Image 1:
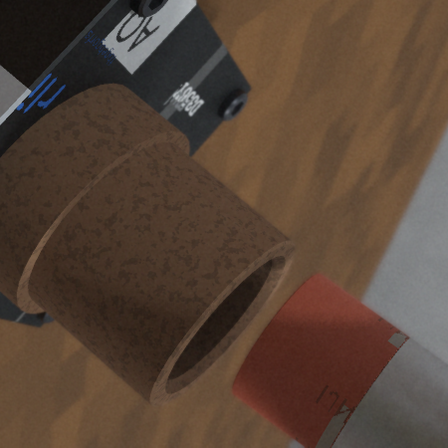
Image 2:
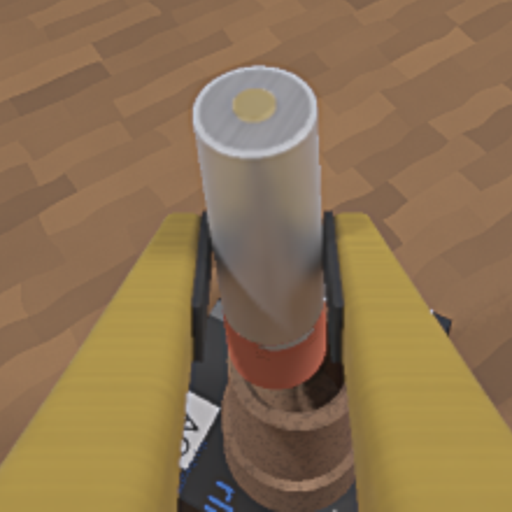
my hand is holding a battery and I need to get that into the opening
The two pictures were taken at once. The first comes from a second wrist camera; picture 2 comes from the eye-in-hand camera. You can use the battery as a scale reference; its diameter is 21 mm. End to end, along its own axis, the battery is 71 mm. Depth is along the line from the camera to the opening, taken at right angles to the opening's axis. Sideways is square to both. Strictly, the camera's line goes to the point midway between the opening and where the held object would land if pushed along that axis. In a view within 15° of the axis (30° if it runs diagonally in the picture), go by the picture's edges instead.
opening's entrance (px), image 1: (227, 324)
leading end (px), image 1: (276, 331)
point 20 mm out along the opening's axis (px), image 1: (330, 412)
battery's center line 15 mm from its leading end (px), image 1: (359, 392)
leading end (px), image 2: (277, 342)
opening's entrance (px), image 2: (297, 356)
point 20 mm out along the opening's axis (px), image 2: (299, 306)
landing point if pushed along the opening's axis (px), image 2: (277, 358)
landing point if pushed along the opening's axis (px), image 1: (241, 302)

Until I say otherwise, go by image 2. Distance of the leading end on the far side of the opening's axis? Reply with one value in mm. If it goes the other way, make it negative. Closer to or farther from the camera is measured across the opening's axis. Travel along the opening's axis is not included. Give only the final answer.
-0.6

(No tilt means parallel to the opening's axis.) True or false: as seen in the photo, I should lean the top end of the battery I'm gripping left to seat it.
False

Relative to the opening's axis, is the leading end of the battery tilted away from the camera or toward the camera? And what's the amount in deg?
toward, 2 degrees

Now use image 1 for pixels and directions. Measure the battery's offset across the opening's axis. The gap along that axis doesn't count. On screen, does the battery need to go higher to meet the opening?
No

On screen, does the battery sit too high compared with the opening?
Yes
